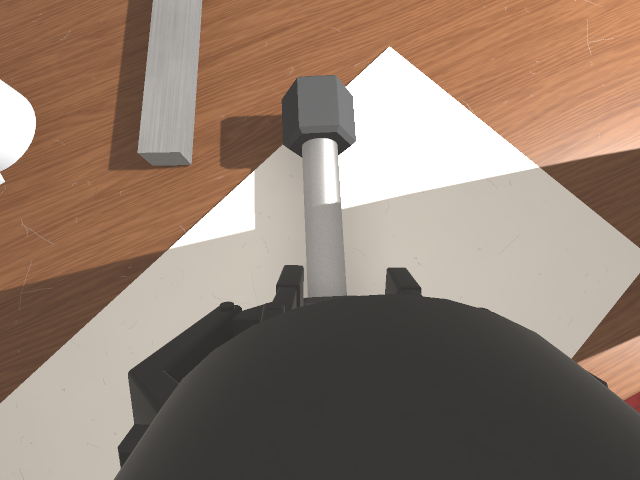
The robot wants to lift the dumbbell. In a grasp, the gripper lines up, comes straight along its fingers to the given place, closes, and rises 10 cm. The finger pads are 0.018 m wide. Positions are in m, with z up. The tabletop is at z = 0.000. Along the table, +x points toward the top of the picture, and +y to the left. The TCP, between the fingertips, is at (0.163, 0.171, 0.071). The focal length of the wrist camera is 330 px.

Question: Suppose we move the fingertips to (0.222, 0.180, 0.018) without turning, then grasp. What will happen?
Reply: It's held firmly, and lifts cleanly.

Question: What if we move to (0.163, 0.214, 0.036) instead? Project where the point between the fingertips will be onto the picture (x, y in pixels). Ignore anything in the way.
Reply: (265, 291)

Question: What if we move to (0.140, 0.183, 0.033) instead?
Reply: (318, 332)

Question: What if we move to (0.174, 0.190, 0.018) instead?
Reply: (308, 275)
